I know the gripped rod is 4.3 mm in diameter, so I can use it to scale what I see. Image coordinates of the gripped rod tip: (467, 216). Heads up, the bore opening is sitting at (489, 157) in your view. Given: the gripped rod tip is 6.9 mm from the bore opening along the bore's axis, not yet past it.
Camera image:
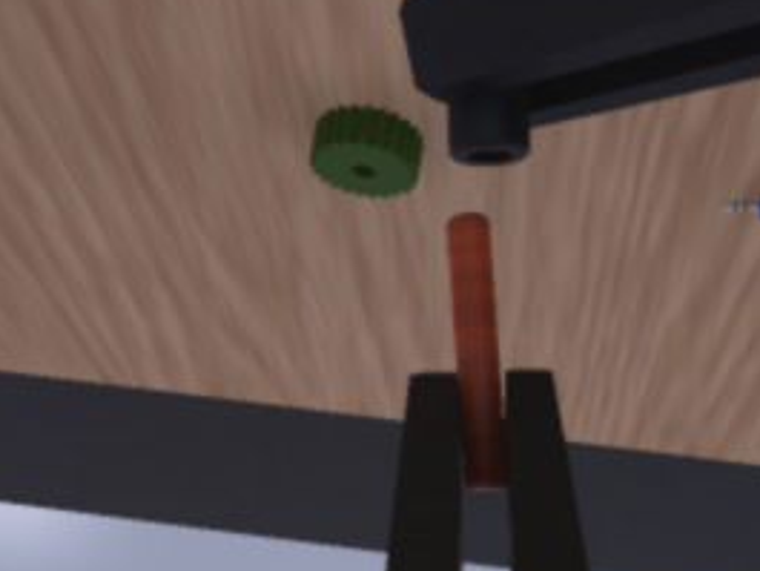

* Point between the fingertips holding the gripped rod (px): (481, 398)
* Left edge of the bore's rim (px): (466, 157)
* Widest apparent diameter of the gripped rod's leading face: 31 px
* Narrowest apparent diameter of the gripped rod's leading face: 7 px
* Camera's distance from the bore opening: 14.7 cm
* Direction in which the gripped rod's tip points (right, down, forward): [-0.07, -1.00, 0.07]
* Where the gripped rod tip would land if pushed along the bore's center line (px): (465, 147)
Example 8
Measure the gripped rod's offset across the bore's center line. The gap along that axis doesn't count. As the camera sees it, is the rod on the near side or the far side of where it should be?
the near side
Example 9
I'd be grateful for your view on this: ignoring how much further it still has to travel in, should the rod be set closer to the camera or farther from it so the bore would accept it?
farther
